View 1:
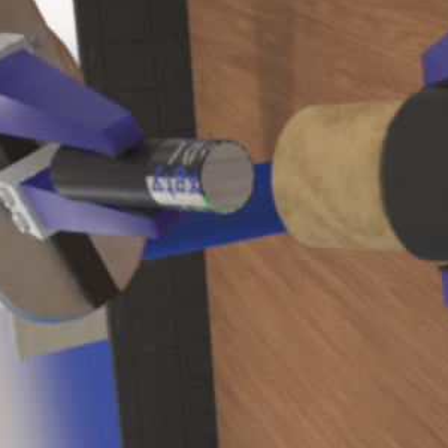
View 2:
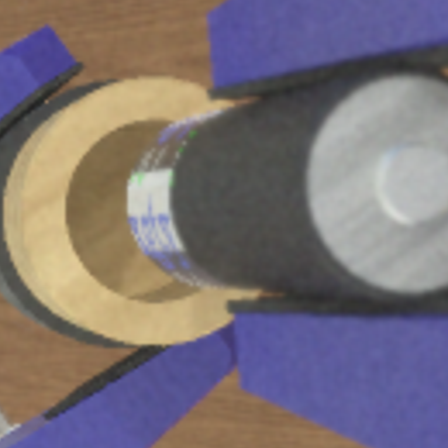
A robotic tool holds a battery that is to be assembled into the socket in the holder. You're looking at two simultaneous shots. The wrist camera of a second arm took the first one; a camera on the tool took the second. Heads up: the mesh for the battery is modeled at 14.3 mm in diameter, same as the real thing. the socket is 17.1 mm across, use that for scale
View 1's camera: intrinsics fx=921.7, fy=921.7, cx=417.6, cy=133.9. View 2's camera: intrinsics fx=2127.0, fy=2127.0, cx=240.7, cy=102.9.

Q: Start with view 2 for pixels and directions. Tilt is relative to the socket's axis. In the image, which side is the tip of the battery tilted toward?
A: Left

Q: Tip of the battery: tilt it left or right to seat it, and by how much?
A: Right by 4.0°

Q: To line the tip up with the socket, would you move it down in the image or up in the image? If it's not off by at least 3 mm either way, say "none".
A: none
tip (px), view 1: (228, 176)
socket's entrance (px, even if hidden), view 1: (318, 176)
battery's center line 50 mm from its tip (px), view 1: (77, 169)
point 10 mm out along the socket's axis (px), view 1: (276, 176)
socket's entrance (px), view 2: (156, 210)
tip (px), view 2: (210, 201)
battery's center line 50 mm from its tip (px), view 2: (411, 183)
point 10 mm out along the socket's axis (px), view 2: (173, 209)
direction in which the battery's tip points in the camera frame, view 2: [-0.25, 0.06, 0.96]
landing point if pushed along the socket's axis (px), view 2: (167, 204)
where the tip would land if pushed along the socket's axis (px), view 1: (322, 174)

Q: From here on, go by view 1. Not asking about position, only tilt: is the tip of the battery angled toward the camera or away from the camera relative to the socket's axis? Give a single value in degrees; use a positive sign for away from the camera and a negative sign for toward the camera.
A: -3.3

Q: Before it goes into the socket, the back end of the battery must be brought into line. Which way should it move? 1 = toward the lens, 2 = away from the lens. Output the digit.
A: 1

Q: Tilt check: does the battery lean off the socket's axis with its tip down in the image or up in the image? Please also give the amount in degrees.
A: down, 2.2 deg

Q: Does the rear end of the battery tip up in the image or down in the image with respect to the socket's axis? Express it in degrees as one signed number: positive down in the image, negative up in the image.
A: -2.2
